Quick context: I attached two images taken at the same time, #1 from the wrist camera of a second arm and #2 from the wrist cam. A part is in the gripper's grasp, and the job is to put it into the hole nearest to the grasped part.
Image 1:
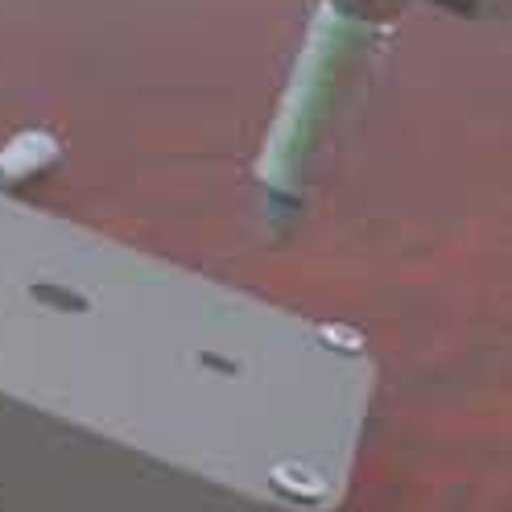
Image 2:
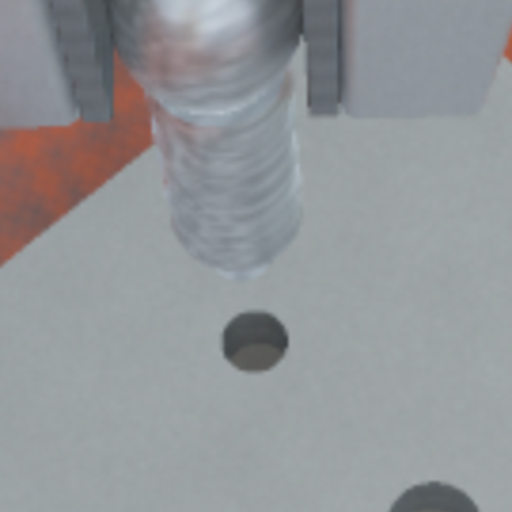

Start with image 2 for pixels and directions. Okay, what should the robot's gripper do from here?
It's lined up and straight, so slide it straight in.
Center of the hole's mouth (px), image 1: (218, 363)
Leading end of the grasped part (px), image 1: (269, 236)
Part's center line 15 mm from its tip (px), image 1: (316, 119)
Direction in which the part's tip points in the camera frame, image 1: [-0.35, 0.86, 0.37]
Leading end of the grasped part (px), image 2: (241, 252)
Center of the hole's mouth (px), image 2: (254, 341)
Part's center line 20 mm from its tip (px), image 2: (224, 123)
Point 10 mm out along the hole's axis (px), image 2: (247, 291)
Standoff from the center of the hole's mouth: 17 mm
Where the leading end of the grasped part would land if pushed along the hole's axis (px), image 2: (254, 341)
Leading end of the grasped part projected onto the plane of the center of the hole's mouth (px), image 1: (219, 363)
